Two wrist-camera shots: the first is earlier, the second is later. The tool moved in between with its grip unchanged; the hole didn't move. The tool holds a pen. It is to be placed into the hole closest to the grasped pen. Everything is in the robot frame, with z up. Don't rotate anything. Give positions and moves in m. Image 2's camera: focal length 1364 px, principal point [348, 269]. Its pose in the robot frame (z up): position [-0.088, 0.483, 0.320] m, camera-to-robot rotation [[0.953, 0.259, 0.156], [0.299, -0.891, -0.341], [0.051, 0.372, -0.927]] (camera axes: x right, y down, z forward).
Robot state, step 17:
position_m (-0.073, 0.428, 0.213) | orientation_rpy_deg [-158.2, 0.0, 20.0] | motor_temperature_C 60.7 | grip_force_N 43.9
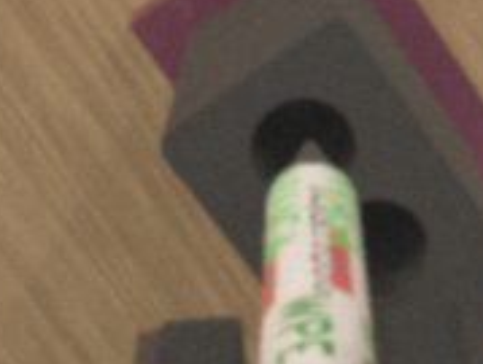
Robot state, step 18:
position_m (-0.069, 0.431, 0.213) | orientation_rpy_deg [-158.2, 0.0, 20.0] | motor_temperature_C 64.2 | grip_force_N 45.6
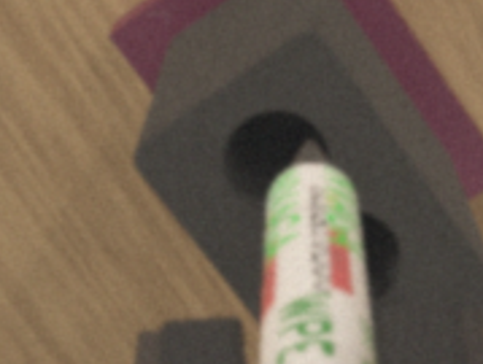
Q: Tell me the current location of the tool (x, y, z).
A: (-0.069, 0.431, 0.213)
